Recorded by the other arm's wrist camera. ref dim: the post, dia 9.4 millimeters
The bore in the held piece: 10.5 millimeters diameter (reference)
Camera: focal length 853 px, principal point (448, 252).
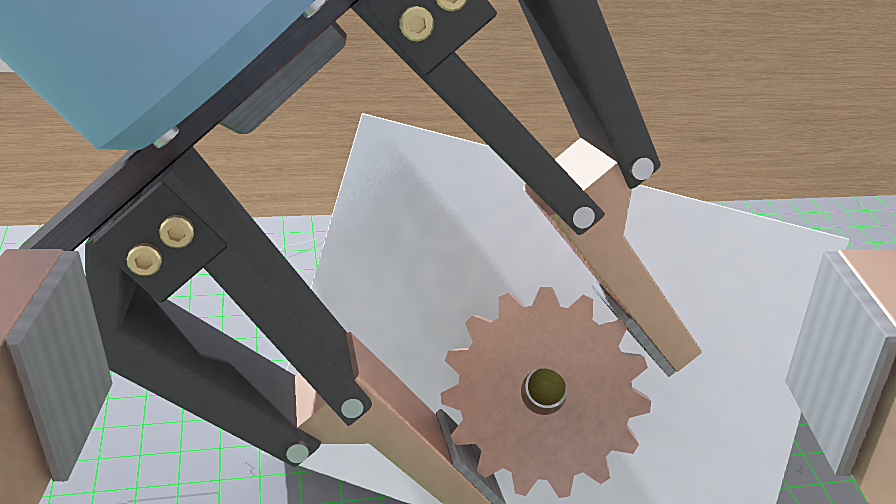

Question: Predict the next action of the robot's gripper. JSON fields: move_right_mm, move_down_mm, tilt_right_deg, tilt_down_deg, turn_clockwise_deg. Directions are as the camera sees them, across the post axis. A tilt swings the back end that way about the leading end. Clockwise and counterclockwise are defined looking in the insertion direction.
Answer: {"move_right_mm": -0.4, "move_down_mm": 0.4, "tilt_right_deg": 0, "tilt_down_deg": 0, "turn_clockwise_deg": 0}
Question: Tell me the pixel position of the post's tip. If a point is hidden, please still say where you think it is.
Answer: (546, 386)
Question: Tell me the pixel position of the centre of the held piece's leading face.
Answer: (547, 386)
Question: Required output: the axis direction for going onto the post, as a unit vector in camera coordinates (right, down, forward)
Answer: [0.17, 0.08, 0.98]
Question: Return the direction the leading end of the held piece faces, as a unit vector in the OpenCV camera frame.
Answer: [0.16, 0.08, 0.98]
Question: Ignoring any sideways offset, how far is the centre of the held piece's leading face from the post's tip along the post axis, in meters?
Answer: Can't tell exactly when looking along the axis: about 0.000 to 0.019 m. A side view would settle it.
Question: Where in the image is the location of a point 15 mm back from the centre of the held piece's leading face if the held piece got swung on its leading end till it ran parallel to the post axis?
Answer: (543, 391)
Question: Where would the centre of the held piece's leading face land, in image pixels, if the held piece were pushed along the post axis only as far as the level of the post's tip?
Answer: (548, 384)
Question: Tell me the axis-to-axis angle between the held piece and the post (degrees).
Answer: 0 degrees
